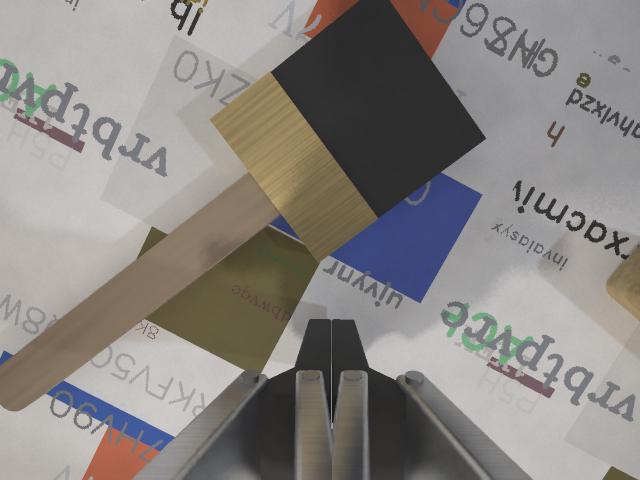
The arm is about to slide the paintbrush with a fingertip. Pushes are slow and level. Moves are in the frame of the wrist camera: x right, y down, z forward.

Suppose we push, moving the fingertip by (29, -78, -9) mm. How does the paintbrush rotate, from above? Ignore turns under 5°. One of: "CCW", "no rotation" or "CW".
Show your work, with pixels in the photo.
The push goes from (331, 349) to (414, 134).
In the photo, it goes mostly up.
The center of mass is at (264, 195).
The push's line passes right of the center of mass.
Pushing up, right of the center of mass, turns it counterclockwise.
Answer: CCW
